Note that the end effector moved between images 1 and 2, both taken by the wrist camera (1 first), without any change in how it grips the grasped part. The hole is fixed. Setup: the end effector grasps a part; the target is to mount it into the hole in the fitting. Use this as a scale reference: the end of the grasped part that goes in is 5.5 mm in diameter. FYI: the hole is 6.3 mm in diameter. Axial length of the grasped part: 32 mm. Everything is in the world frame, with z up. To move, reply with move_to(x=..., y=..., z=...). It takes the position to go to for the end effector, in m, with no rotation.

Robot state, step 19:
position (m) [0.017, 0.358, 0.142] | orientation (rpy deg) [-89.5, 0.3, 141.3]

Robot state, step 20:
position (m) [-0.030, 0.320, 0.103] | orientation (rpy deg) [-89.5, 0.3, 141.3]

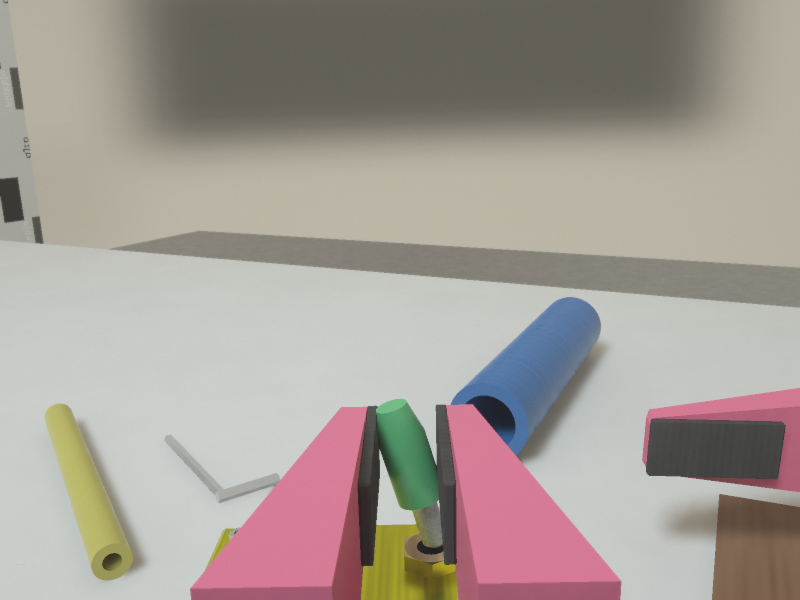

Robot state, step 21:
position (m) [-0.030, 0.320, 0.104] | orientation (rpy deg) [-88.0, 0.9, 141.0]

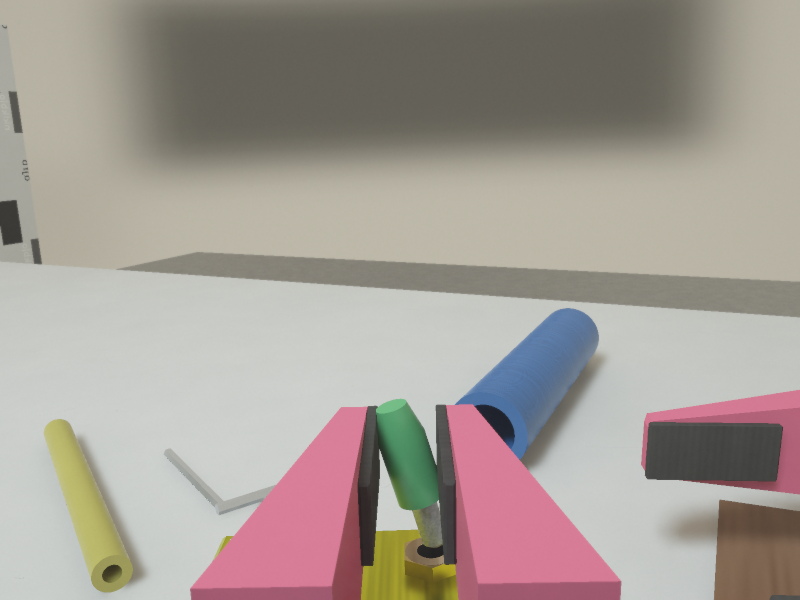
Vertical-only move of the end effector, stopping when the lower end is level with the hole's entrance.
move_to(x=-0.030, y=0.320, z=0.101)
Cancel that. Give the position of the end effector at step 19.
[0.017, 0.358, 0.142]
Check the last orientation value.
[-88.0, 0.9, 141.0]
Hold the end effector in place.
move_to(x=-0.030, y=0.320, z=0.104)
